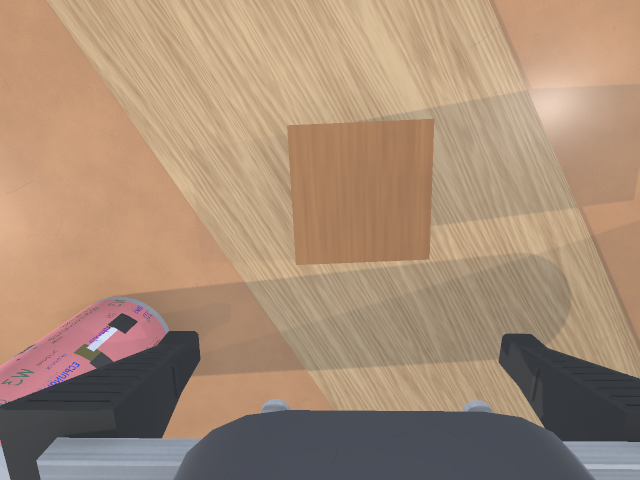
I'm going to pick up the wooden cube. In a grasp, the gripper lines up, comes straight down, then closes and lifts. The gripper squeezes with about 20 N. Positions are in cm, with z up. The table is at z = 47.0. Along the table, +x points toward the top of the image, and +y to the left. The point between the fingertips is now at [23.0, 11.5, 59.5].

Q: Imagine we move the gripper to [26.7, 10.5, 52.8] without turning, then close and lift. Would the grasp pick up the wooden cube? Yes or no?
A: Yes

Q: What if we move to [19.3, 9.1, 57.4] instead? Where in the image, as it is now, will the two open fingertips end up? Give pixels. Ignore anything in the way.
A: [286, 400] and [522, 402]

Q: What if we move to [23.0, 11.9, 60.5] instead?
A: [172, 366] and [502, 368]
